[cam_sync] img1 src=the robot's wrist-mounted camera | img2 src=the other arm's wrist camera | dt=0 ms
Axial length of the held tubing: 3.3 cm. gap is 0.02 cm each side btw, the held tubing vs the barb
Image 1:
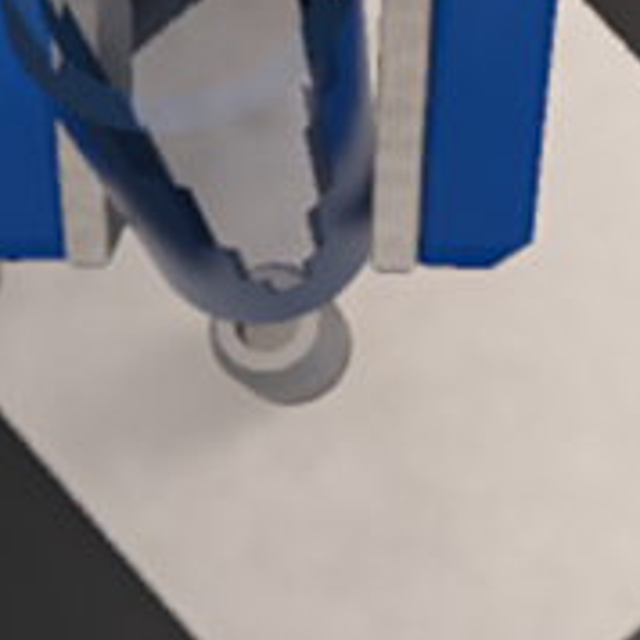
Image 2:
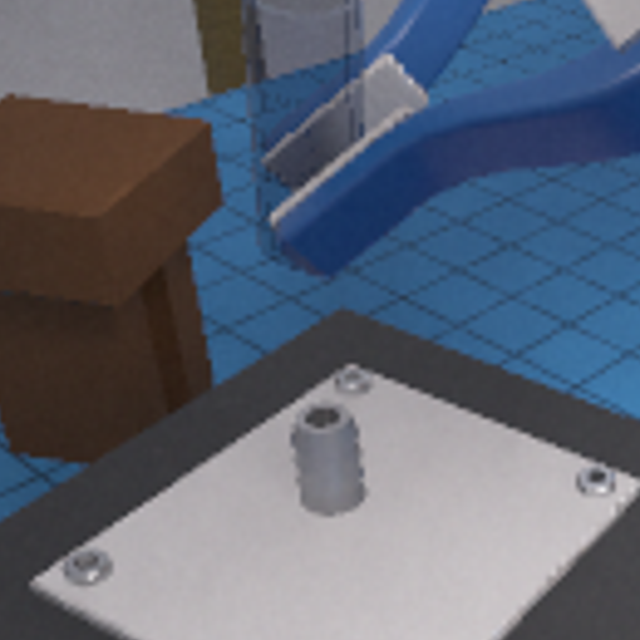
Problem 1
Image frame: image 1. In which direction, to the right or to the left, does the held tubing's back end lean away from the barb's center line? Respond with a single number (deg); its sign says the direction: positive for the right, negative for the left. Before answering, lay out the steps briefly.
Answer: Lower end at (263, 211)
20 mm back along its center line: (219, 86)
If it were straight, that would be at (197, 113)
The difference has a component of 20.4 px to the right
At about 22.73 px/mm, that's 20.4 / 22.73 = 0.9 mm
Its back end leans asin(0.9 / 20) = 3° that way, so its lower end points to the left
Answer: 3

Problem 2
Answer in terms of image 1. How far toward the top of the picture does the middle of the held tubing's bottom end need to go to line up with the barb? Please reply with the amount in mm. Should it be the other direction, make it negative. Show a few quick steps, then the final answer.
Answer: Lower end at (263, 211), barb at (266, 319)
Gap along the axis ≈ 30.0 mm
Pushed straight on, it lands at (321, 300)
Its miss has a component of 17.6 px toward the top of the picture
Scale that way ≈ 13.24 px/mm
Offset = 17.6 / 13.24 = 1.3 mm
Answer: -1.3

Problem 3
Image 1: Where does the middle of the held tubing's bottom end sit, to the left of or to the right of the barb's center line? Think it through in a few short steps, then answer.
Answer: Lower end at (263, 211), barb at (266, 319)
Gap along the axis ≈ 30.0 mm
Pushed straight on, it lands at (321, 300)
Its miss has a component of 54.9 px to the right
Scale that way ≈ 13.47 px/mm
Offset = 54.9 / 13.47 = 4.1 mm
Answer: right

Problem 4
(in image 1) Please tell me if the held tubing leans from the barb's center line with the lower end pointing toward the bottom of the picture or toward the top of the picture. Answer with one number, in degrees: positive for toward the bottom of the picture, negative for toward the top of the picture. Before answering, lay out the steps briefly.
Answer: Lower end at (263, 211)
20 mm back along its center line: (219, 86)
If it were straight, that would be at (197, 113)
The difference has a component of 26.6 px toward the top of the picture
At about 21.55 px/mm, that's 26.6 / 21.55 = 1.2 mm
Its back end leans asin(1.2 / 20) = 3° that way, so its lower end points toward the bottom of the picture
Answer: 3
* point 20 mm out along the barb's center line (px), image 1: (220, 270)
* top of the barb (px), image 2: (322, 417)
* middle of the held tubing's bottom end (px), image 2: (313, 246)
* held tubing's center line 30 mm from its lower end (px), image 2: (302, 19)
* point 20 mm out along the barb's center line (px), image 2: (307, 299)
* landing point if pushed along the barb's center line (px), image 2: (336, 431)
